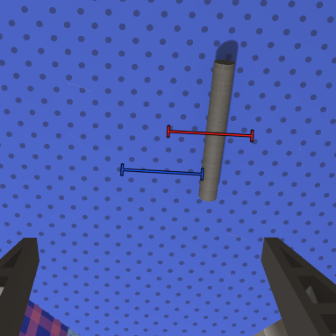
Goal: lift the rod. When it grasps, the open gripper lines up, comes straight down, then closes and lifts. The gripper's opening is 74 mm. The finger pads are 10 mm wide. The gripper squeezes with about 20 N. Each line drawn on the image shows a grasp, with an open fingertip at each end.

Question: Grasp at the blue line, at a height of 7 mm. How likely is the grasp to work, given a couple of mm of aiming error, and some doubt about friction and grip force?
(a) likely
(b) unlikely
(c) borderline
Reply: b
